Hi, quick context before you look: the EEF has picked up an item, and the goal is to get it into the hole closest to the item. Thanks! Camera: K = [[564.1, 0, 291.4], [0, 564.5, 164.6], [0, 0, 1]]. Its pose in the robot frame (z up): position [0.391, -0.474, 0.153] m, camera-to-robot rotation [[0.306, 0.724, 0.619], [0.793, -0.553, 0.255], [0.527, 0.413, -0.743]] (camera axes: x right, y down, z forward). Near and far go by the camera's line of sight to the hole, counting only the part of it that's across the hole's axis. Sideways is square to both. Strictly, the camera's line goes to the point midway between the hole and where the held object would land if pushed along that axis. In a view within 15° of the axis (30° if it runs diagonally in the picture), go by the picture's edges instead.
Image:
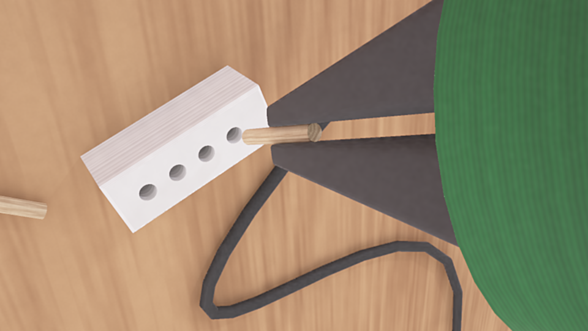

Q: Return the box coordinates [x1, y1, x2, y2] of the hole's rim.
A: [226, 126, 242, 143]
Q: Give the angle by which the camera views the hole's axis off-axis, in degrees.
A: 36
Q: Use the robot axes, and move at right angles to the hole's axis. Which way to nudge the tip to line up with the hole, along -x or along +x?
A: +x
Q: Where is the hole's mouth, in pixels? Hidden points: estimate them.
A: [234, 135]
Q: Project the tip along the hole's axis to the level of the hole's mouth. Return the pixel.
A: [237, 128]
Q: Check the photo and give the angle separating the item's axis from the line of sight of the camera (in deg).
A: 33
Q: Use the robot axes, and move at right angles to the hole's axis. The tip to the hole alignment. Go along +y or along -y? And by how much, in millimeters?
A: 1.7 mm -y
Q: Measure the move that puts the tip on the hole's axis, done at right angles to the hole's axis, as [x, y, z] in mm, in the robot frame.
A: [1.5, -1.7, 0.0]
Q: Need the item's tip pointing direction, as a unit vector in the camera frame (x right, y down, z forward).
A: [-0.61, 0.00, 0.79]
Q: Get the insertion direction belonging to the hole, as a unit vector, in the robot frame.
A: [0.00, 0.00, -1.00]
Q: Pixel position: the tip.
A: [248, 137]
